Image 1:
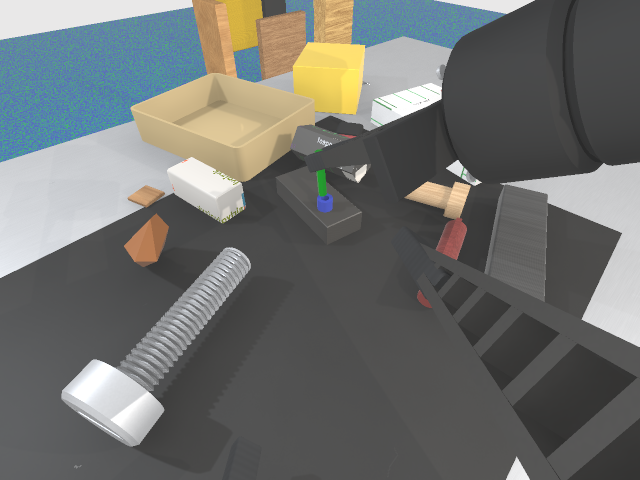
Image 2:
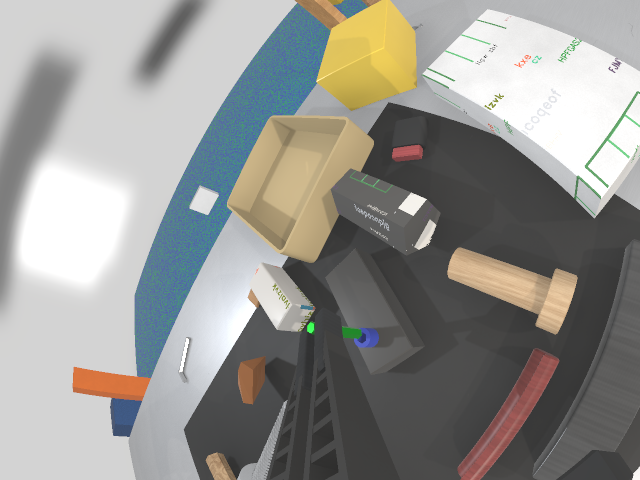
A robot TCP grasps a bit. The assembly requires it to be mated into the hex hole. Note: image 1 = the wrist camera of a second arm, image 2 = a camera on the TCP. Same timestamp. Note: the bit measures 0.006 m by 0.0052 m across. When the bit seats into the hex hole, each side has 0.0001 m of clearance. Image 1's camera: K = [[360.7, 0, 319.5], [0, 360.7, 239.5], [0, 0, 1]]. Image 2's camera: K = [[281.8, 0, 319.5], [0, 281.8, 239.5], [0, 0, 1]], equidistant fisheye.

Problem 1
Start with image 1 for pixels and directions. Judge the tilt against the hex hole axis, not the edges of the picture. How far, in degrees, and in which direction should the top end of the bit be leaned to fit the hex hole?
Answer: 4.4° to the right

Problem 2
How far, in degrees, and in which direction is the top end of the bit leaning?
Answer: 4.4° to the left

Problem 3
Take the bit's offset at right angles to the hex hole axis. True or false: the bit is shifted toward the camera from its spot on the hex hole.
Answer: False

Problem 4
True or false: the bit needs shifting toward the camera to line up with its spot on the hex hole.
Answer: True

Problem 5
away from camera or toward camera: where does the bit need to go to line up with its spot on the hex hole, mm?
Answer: toward camera, 2 mm

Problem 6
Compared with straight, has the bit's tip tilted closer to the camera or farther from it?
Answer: Closer to the camera.

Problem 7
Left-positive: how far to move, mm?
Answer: -2 mm

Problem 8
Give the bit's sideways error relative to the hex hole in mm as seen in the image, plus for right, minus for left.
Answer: -2 mm

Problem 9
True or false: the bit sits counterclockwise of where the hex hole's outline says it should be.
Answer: True.
